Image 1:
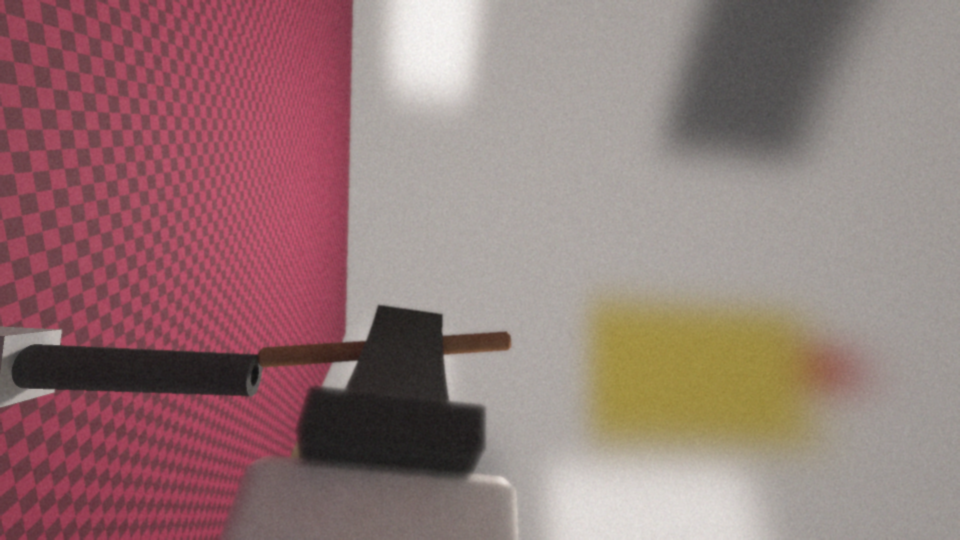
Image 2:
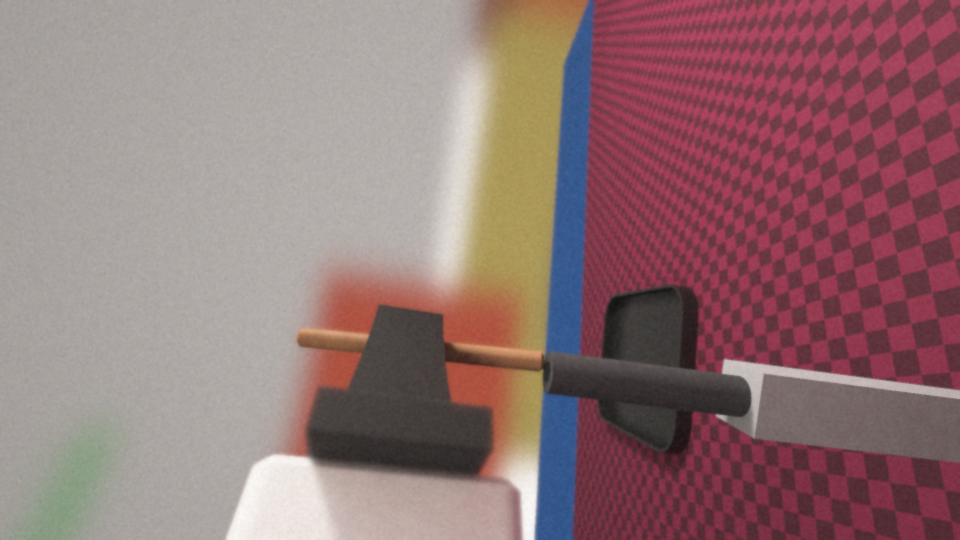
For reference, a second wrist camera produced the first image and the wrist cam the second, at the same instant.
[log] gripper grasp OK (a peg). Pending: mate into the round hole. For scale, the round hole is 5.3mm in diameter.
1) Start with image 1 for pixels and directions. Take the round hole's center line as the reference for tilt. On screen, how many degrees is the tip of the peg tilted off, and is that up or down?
6°, down
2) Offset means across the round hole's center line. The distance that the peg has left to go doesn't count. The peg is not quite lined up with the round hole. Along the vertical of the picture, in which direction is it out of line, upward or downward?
Upward
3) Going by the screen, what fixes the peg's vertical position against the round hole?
Bring it lower
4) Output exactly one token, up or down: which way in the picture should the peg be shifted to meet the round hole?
down
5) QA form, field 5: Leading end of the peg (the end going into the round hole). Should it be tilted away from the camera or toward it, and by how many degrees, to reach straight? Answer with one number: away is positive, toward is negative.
-4°
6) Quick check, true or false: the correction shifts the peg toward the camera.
True
